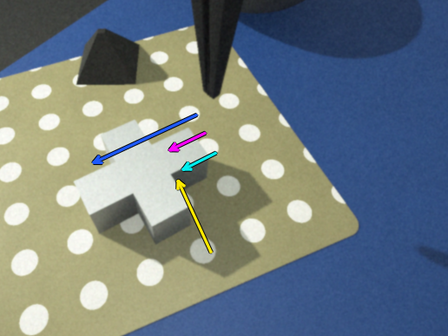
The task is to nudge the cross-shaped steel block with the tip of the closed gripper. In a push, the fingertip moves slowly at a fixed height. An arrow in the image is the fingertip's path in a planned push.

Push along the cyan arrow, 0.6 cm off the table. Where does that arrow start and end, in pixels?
From [215, 153] to [183, 169]

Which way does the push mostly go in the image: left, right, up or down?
left

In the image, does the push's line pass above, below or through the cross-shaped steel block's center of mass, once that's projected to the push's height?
Through it

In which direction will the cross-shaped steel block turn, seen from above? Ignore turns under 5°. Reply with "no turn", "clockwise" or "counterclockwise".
no turn
